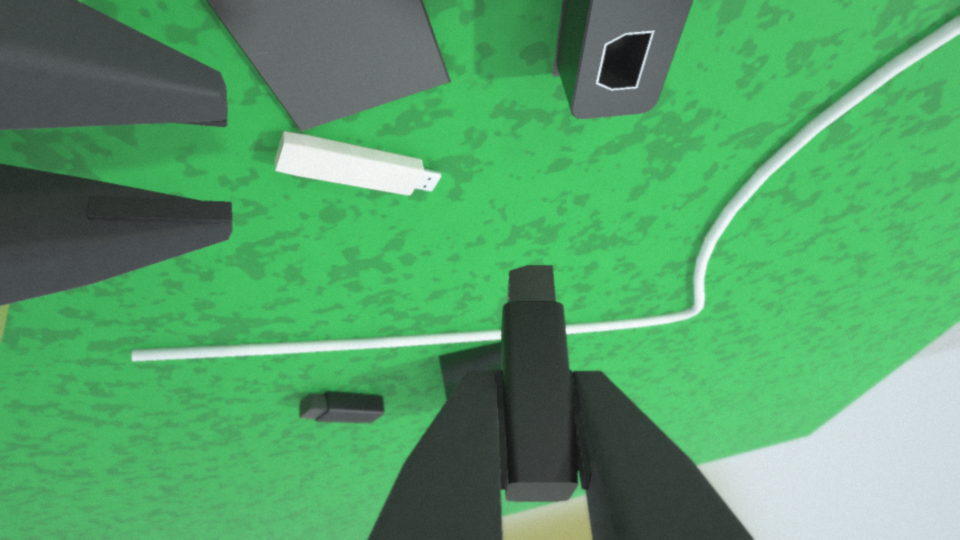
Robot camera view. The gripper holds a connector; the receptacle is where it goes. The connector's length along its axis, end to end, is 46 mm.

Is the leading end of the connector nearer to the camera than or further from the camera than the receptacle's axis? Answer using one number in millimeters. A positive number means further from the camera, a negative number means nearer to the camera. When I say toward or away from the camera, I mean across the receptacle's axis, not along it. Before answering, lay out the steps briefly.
Leading end at [528, 281], receptacle at [622, 62]
Gap along the axis ≈ 42.2 mm
Pushed straight in, it lands at [501, 149]
Its miss has a component of 41.4 px further from the camera
Scale that way ≈ 2.86 px/mm
Offset = 41.4 / 2.86 = 14.5 mm
Final answer: 14.5
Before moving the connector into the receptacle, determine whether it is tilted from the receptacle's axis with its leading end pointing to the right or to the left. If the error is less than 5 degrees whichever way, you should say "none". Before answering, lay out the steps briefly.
Leading end at [528, 281]
30 mm back along its center line: [535, 407]
If it were straight, that would be at [554, 408]
The difference has a component of 17.1 px to the left
At about 4.86 px/mm, that's 17.1 / 4.86 = 3.5 mm
Its back end leans asin(3.5 / 30) = 7° that way, so its leading end points to the right
Final answer: Right
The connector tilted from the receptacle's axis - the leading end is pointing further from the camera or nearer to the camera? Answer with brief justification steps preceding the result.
Leading end at [528, 281]
30 mm back along its center line: [535, 407]
If it were straight, that would be at [554, 408]
The difference has a component of 3.4 px nearer to the camera
At about 1.66 px/mm, that's 3.4 / 1.66 = 2.0 mm
Its back end leans asin(2.0 / 30) = 4° that way, so its leading end points further from the camera
Final answer: Further
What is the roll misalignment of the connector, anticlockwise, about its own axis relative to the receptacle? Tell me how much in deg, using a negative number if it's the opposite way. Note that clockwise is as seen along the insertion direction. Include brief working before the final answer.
Across its leading end, its midline runs from [508, 281] to [549, 281]
Matched to the receptacle, that would run from [508, 281] to [549, 281]
So it's rolled about 0°
Final answer: 0
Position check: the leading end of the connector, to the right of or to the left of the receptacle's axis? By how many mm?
Left, 34.9 mm
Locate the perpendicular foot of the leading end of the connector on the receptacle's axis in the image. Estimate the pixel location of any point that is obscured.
[679, 201]
